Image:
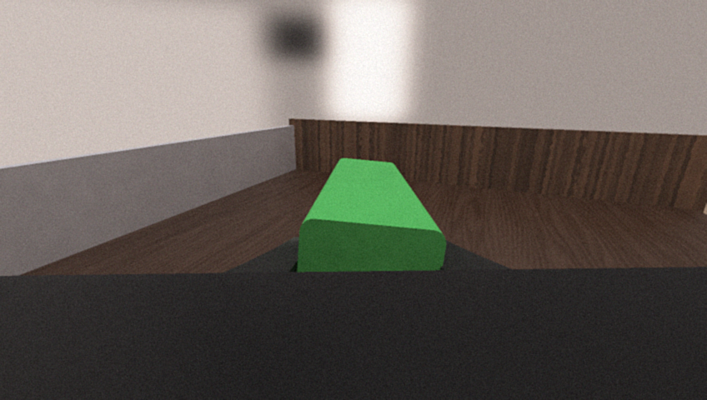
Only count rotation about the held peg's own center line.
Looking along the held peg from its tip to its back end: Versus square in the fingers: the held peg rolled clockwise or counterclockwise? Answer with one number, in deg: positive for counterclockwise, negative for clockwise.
7
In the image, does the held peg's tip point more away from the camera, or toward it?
away
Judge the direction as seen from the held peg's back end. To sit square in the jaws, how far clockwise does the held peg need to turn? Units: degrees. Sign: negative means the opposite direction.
-7
